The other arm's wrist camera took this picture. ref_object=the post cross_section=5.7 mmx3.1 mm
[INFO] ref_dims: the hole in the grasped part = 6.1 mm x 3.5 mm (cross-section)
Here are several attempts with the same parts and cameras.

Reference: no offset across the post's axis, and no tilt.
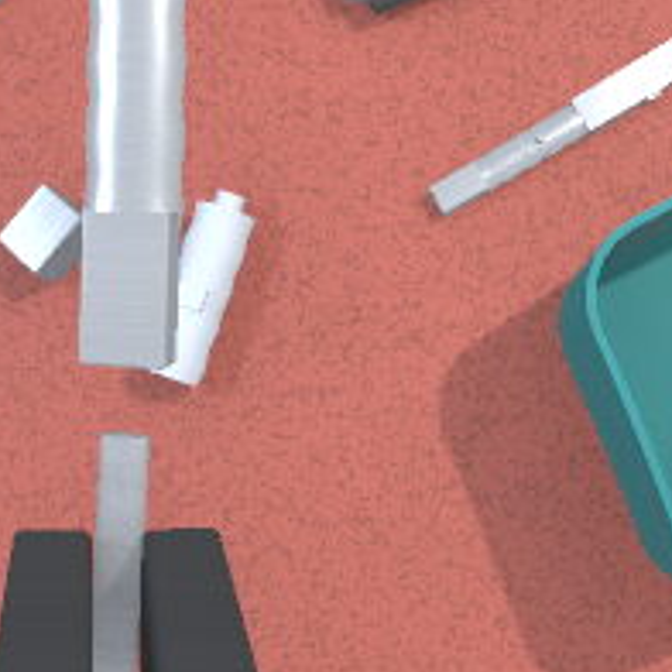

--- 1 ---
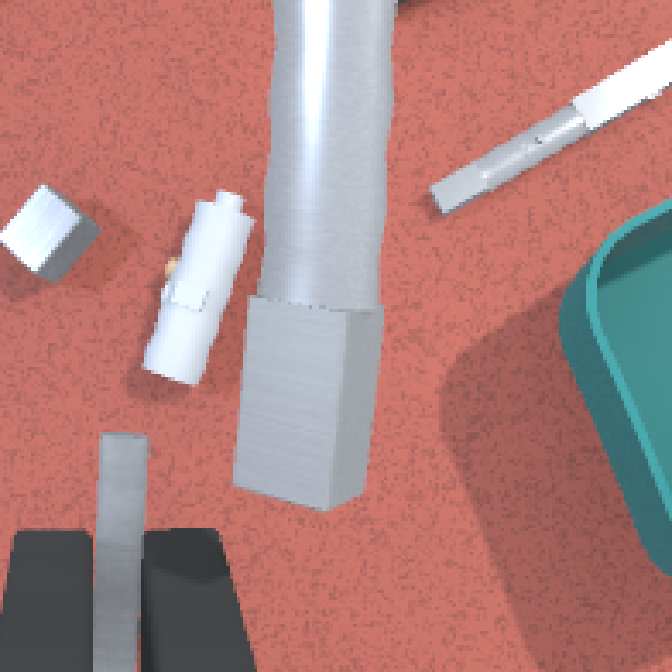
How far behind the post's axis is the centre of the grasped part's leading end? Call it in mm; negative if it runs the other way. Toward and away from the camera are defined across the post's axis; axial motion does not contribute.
-26.2

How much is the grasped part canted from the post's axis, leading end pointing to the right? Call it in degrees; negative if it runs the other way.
-2
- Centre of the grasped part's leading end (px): x=297, y=491
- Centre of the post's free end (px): x=124, y=434

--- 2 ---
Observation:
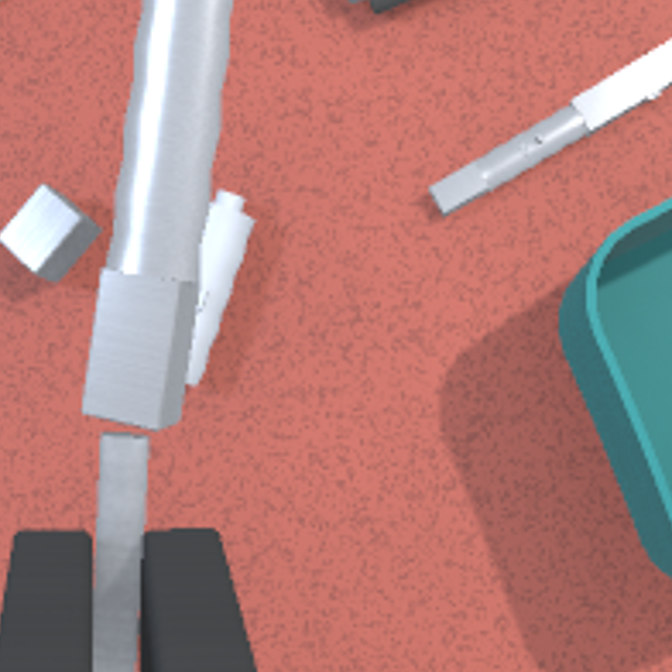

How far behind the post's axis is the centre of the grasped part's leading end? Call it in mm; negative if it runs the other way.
3.0

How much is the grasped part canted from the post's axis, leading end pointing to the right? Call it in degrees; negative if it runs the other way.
-6
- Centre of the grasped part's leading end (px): x=130, y=419
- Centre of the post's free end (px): x=124, y=434

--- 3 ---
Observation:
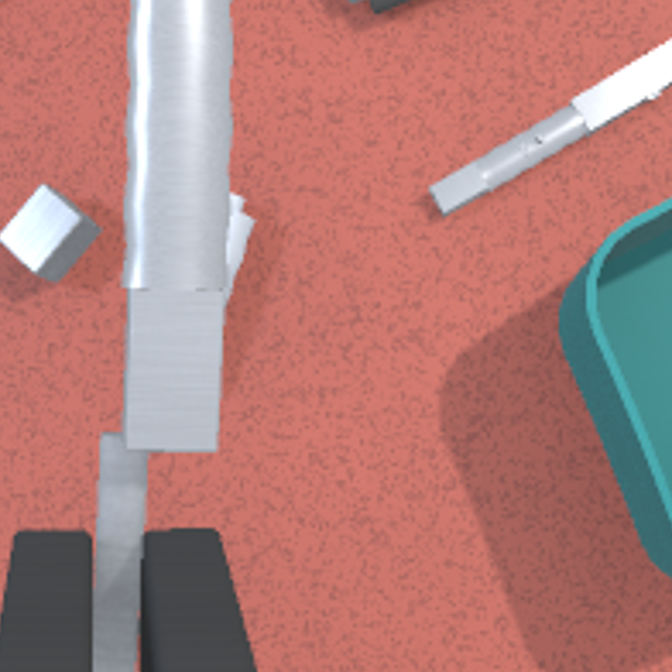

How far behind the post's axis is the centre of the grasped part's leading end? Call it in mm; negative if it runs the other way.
-6.1

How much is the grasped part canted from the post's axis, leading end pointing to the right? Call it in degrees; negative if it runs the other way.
0
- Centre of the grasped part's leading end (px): x=168, y=446
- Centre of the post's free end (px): x=124, y=434

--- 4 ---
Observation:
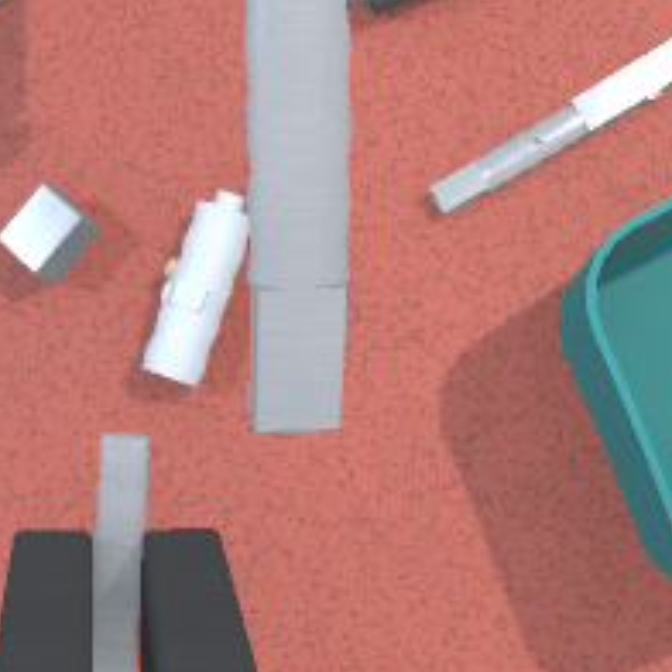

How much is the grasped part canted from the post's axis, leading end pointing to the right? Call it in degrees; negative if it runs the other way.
2
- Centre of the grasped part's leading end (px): x=293, y=419
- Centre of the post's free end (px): x=124, y=434
